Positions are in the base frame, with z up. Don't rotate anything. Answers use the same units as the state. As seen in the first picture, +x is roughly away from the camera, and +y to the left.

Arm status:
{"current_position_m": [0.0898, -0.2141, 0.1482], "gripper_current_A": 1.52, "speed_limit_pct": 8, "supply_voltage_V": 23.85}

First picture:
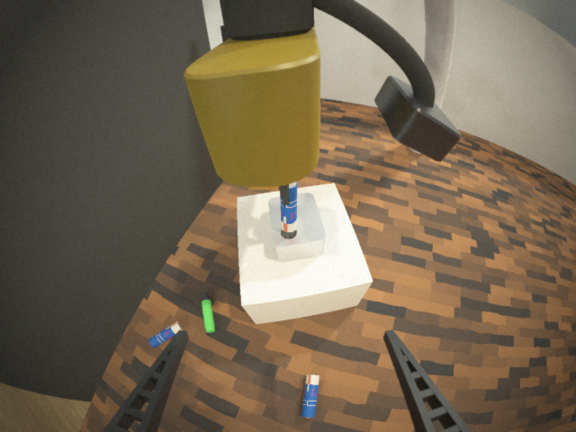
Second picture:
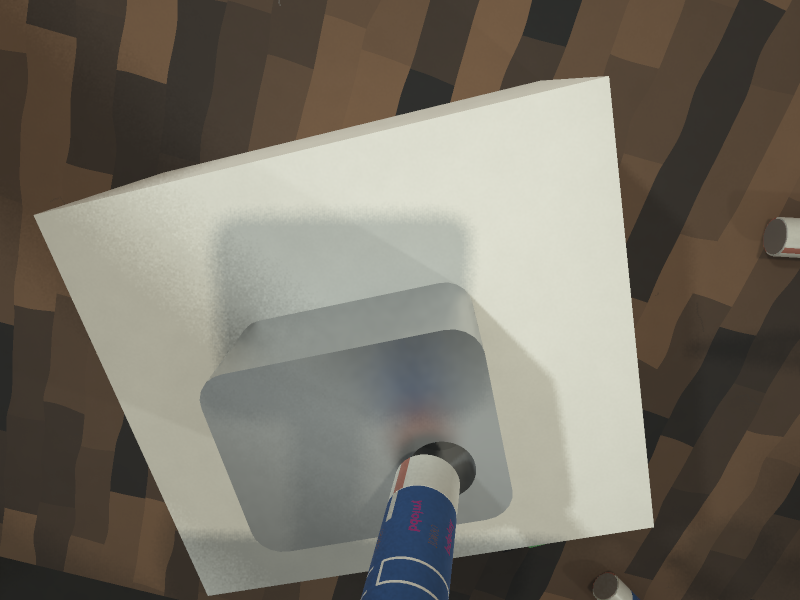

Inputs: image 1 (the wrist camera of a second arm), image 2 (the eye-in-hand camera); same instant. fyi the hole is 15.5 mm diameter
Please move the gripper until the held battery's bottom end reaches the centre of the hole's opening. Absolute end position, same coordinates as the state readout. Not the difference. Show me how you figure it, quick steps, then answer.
Now at [0.0898, -0.2141, 0.1482]
Move by [-0.0032, 0.0008, -0.0039]
x: 0.0898 - 0.0032 = 0.0866
y: -0.2141 + 0.0008 = -0.2133
z: 0.1482 - 0.0039 = 0.1443
So: [0.0866, -0.2133, 0.1443]
